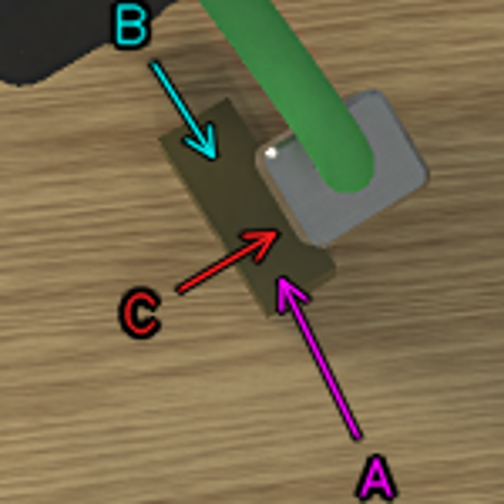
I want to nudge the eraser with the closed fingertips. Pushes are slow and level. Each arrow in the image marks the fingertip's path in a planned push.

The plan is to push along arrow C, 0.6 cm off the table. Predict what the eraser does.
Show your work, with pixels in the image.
The push goes from (180, 289) to (273, 233).
In the image, it goes mostly right.
The center of mass is at (247, 207).
The push's line passes below the center of mass.
Pushing right, below the center of mass, turns it counterclockwise.
Answer: It slides, and turns counterclockwise by about 40° (seen from above).
